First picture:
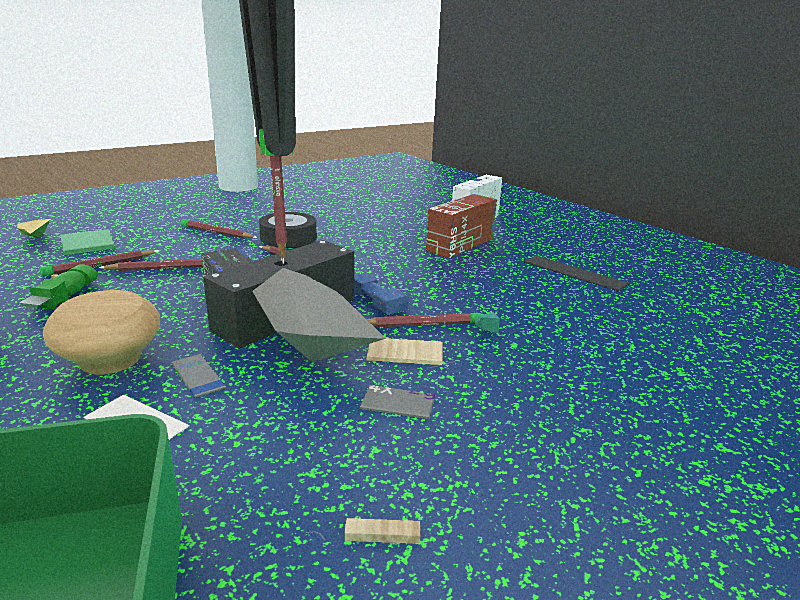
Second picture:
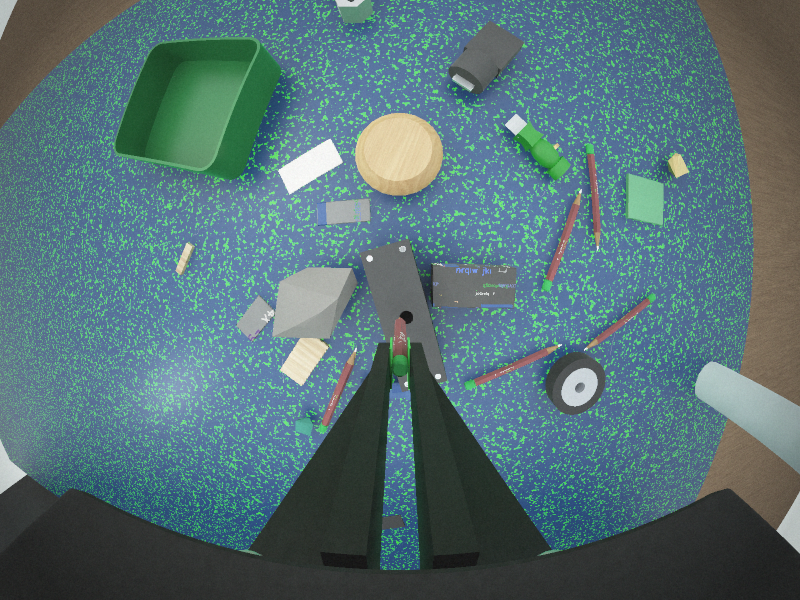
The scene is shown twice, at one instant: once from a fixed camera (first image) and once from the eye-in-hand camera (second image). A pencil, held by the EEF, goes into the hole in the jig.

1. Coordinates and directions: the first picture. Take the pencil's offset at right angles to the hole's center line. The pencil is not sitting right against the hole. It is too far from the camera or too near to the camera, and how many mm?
Too near to the camera, by 3.9 mm.

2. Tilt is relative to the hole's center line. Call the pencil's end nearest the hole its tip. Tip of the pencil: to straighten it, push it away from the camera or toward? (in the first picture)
Away

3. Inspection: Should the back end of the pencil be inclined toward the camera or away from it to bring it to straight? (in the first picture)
The back end should be inclined 2° toward the camera.

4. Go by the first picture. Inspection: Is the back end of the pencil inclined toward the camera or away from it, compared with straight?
The back end is inclined 2° away from the camera.

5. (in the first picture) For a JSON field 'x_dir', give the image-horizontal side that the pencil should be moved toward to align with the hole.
left

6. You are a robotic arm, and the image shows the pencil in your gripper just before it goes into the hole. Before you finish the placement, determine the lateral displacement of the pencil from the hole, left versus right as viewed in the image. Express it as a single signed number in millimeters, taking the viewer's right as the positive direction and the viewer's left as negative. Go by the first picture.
+1.3 mm

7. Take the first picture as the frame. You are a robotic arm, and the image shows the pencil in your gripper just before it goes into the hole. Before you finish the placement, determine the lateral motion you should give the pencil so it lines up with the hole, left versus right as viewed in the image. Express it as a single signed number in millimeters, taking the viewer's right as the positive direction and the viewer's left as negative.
-1.3 mm
